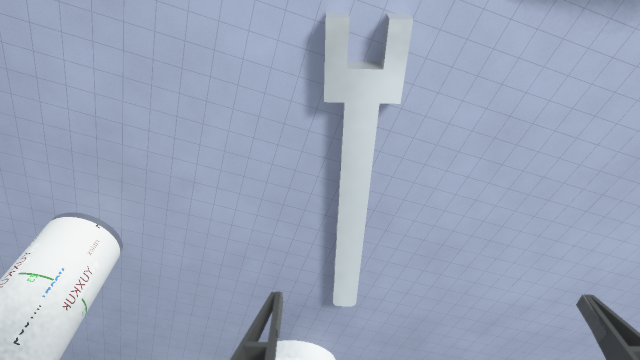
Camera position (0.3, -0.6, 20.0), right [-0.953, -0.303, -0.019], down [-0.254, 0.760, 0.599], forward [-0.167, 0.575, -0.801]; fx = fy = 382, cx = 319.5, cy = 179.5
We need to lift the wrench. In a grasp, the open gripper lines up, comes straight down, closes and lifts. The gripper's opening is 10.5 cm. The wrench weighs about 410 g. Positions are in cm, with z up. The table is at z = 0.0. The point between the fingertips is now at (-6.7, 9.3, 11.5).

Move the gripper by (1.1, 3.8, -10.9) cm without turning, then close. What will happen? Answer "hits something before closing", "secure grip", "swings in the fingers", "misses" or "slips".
secure grip

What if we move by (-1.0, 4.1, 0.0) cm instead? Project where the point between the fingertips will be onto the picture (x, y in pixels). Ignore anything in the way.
(405, 359)

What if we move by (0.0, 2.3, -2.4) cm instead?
(393, 282)

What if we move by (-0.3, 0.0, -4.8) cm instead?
(412, 211)

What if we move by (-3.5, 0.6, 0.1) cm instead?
(505, 327)

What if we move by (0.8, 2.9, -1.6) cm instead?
(373, 302)

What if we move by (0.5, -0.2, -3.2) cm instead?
(405, 228)

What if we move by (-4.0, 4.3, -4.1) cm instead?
(443, 294)

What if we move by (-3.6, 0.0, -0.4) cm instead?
(512, 307)
